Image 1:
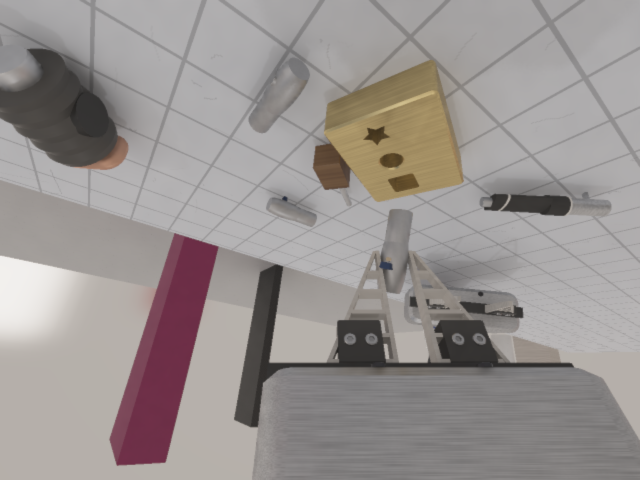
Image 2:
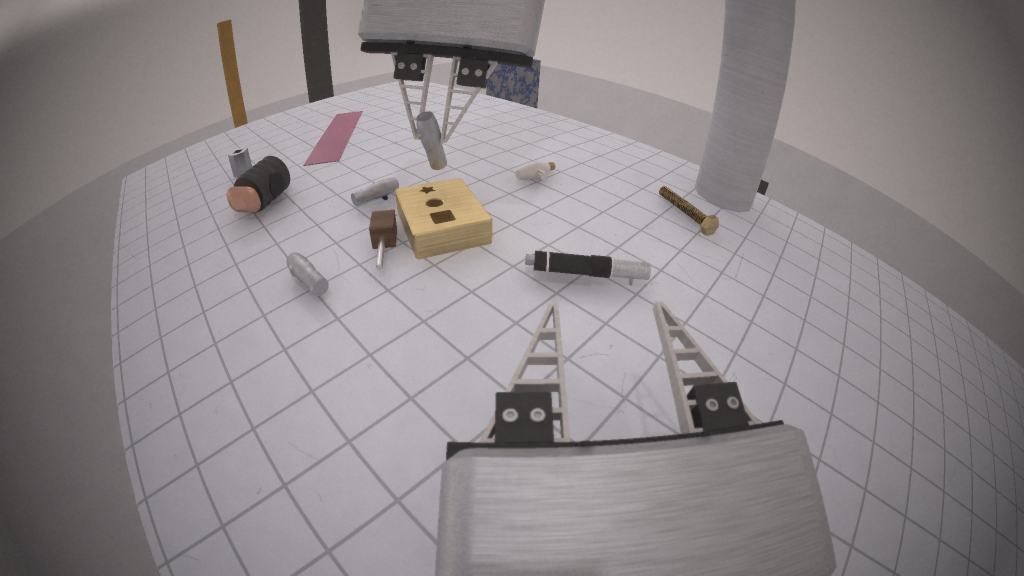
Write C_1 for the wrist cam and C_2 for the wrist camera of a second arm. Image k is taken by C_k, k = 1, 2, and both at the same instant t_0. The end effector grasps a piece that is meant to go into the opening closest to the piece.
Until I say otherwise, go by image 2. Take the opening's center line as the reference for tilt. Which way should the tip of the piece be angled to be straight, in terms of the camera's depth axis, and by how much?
Toward the camera, 17°
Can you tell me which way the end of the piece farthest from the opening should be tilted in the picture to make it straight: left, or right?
Right
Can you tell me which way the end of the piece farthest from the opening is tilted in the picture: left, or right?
Left
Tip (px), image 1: (401, 211)
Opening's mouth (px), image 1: (391, 161)
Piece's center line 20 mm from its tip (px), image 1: (394, 251)
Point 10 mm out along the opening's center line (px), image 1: (391, 177)
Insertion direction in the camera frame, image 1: [0.09, -0.91, 0.41]
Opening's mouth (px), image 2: (434, 202)
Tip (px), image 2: (438, 164)
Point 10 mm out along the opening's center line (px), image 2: (433, 189)
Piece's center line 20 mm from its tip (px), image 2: (432, 141)
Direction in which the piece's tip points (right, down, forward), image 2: [0.09, 0.52, 0.85]
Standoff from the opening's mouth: 29.5 mm
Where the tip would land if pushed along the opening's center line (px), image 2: (440, 203)
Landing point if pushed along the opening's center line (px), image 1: (400, 163)
